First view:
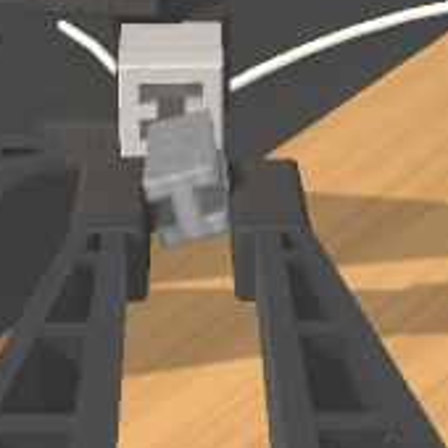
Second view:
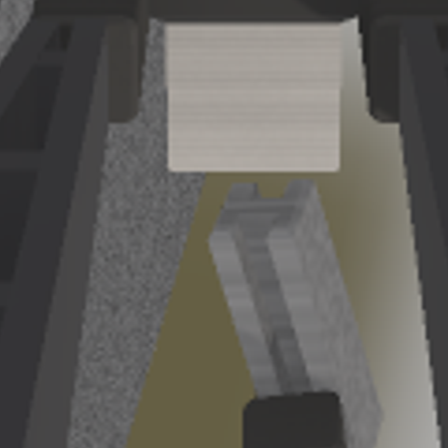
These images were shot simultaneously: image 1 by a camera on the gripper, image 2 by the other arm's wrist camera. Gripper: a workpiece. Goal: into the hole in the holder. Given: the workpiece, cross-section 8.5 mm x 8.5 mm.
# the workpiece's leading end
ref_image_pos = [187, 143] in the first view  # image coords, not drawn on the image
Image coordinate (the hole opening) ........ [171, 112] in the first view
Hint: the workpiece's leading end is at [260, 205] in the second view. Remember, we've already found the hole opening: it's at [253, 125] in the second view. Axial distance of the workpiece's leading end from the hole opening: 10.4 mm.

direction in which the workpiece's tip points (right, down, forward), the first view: [0.03, -0.14, 0.99]
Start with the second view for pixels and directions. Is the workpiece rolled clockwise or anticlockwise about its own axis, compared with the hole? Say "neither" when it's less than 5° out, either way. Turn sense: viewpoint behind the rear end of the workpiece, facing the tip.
anticlockwise
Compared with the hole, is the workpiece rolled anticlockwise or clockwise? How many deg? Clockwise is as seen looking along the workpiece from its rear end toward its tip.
15.6° anticlockwise
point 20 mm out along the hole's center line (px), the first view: [169, 183]
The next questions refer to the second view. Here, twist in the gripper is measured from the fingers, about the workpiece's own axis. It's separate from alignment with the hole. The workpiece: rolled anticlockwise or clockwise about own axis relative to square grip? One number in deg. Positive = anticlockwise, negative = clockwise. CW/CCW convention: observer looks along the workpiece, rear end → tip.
15.6
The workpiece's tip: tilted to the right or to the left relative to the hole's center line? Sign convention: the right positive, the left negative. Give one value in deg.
-14.6
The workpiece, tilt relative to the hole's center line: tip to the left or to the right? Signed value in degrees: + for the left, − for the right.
14.6
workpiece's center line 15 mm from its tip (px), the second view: [298, 331]
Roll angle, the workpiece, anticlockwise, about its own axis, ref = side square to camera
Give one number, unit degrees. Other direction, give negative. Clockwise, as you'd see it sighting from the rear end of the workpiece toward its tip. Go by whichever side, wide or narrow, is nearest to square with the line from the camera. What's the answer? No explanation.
25.7
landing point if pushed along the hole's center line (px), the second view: [260, 110]
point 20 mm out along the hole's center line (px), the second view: [253, 305]
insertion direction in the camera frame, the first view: [0.02, -0.39, 0.92]
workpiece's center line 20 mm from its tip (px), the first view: [187, 184]
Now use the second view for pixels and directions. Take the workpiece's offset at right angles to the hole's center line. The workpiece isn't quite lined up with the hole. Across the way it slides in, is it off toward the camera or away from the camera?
away
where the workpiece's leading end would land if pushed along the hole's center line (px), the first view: [187, 108]
